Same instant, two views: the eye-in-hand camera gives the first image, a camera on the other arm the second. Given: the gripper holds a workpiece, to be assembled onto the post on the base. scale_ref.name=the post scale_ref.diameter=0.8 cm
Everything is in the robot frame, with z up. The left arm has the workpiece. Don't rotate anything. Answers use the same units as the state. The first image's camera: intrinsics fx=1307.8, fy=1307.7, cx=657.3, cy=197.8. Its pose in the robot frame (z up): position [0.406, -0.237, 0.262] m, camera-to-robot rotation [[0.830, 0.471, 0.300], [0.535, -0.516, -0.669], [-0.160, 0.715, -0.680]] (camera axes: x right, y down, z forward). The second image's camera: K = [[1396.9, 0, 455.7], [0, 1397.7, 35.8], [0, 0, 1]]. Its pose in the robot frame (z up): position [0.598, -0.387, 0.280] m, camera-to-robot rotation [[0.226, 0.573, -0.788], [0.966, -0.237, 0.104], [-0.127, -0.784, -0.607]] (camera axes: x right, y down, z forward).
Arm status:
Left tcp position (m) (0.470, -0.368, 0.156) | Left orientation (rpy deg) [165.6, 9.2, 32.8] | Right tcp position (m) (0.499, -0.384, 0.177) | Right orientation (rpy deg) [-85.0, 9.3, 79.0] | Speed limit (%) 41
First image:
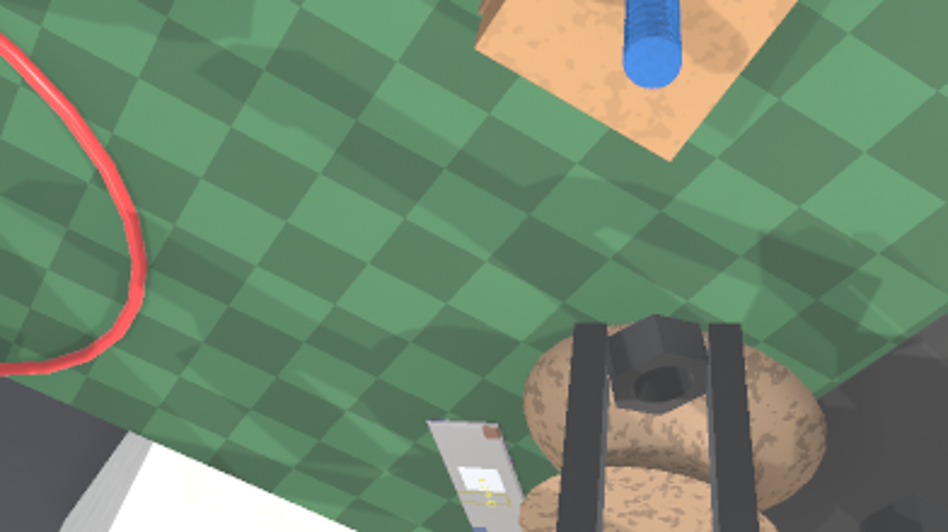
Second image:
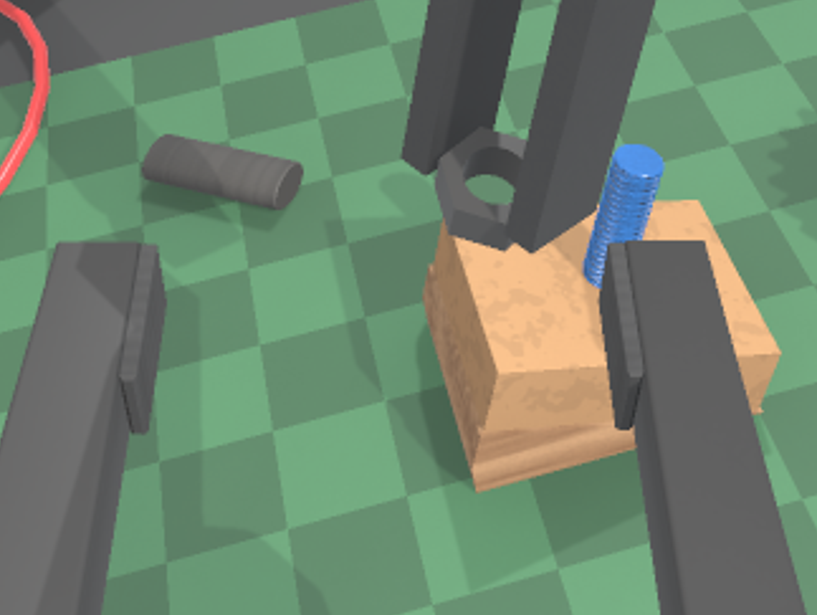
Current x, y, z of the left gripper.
(0.470, -0.368, 0.156)
